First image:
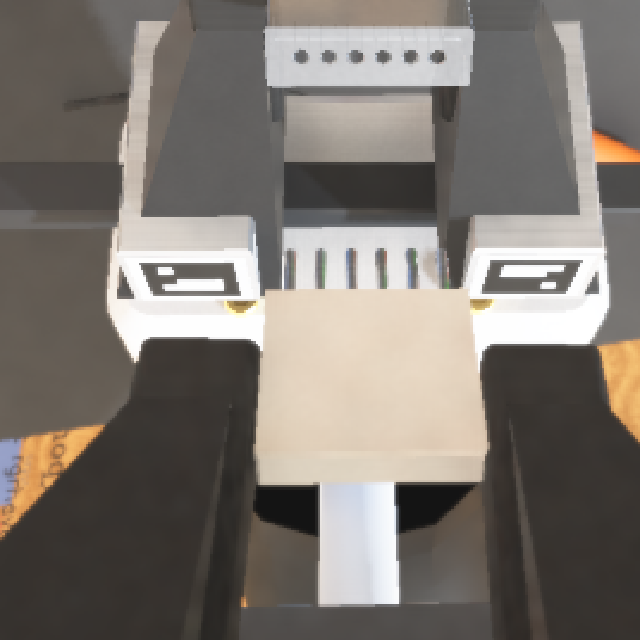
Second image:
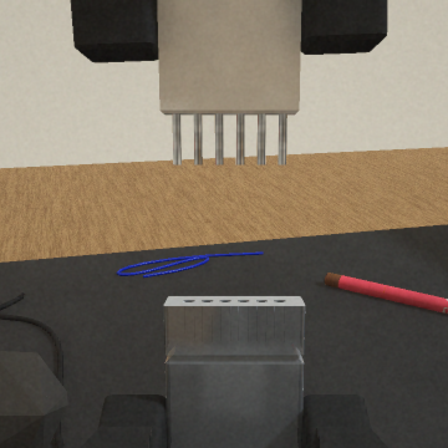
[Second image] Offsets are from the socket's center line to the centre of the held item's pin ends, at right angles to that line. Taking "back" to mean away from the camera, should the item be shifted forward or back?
back
